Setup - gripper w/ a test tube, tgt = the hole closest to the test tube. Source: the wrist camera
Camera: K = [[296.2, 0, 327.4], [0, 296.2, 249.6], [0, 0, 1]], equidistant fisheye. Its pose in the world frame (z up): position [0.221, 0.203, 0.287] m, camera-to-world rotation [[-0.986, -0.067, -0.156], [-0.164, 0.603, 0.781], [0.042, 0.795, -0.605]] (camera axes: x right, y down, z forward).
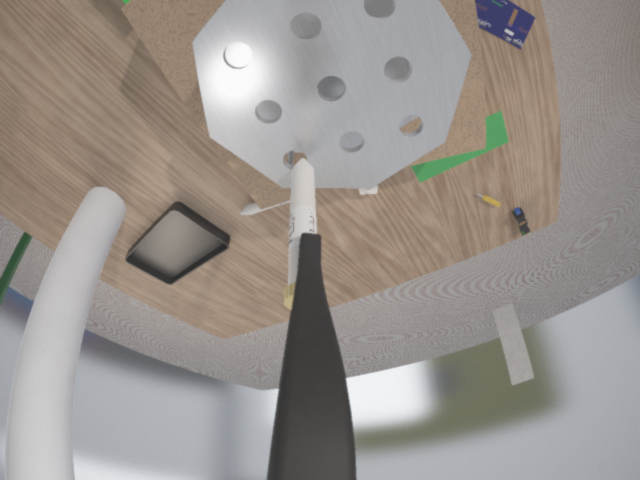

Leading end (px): x=302, y=160
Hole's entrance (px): x=294, y=160
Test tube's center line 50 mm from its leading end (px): x=302, y=211
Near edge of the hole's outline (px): x=295, y=150
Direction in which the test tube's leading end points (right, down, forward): [-0.06, -0.78, 0.62]
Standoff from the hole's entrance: 0.0021 m
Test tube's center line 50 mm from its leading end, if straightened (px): x=301, y=213
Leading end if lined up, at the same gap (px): x=294, y=162
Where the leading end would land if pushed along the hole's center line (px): x=303, y=158
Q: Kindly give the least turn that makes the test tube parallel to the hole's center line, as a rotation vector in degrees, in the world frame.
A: [-1, 1, 0]
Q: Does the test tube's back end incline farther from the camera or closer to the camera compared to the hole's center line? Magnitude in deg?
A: Closer, 1°
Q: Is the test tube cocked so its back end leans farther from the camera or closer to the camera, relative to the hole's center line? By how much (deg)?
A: Closer, 1°
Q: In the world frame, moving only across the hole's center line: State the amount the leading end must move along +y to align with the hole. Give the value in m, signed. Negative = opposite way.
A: +0.0021
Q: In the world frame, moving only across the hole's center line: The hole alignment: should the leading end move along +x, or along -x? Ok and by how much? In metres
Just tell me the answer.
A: +x, 0.0053 m
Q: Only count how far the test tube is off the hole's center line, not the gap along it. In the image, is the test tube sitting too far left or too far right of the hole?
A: Right
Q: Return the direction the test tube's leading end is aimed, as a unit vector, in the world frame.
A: [0.02, 0.02, -1.00]
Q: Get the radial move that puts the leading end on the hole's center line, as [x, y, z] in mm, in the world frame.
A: [5.3, 2.1, 0.0]
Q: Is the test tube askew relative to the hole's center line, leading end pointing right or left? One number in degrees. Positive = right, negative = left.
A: -1
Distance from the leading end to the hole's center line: 0.0057 m
